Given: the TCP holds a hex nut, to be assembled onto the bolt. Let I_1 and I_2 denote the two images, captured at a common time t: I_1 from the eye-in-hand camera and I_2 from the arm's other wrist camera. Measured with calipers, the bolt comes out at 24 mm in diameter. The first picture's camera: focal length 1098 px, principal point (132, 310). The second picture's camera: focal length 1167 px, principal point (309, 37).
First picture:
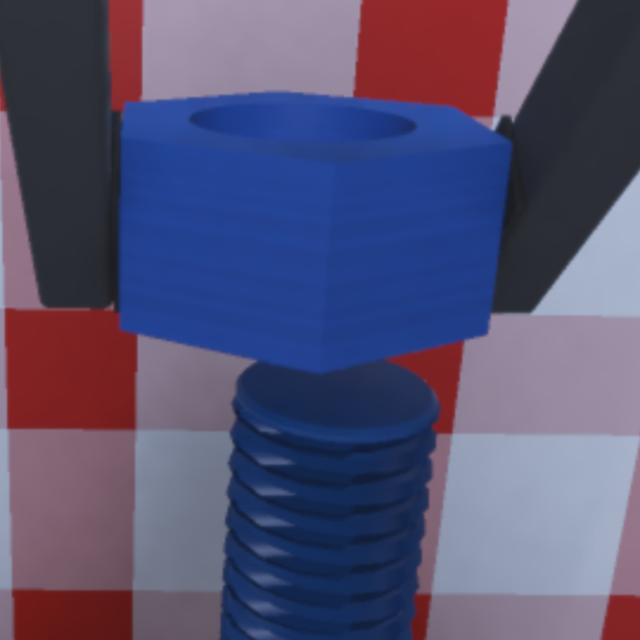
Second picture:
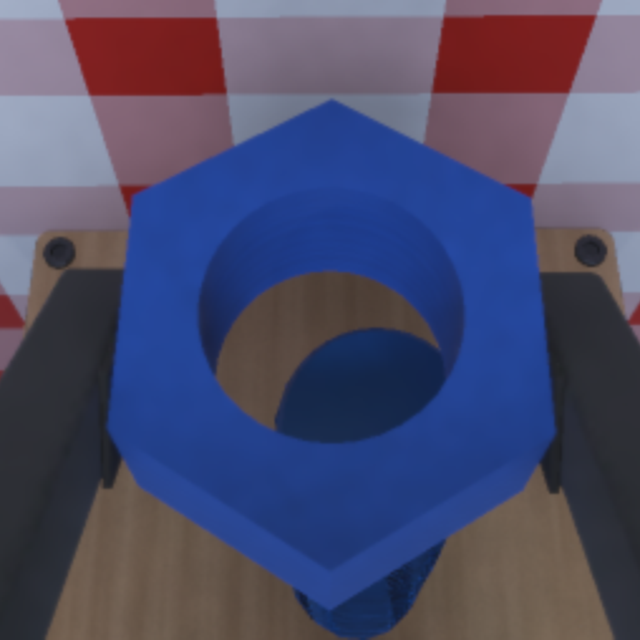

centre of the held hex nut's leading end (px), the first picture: (290, 299)
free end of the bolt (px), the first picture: (335, 386)
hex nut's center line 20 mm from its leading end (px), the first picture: (301, 124)
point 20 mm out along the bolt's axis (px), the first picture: (350, 218)
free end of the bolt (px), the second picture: (379, 426)
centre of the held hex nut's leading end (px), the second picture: (330, 379)
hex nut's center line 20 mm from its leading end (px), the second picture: (331, 308)
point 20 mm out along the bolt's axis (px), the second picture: (389, 370)
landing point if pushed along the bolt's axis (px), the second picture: (329, 405)
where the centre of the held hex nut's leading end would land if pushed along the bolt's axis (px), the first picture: (284, 377)
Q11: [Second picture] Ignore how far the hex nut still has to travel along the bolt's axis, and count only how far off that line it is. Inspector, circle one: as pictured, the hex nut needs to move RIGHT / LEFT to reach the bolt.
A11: Right
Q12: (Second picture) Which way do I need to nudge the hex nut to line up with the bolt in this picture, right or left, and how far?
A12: Right, 6 mm
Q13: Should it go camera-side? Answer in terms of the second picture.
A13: Yes.
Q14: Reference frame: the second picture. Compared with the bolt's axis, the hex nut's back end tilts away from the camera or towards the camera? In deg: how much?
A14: away, 1 degree
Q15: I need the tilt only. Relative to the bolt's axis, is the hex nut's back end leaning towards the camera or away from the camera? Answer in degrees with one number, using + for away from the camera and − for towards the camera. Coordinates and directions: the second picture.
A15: 1
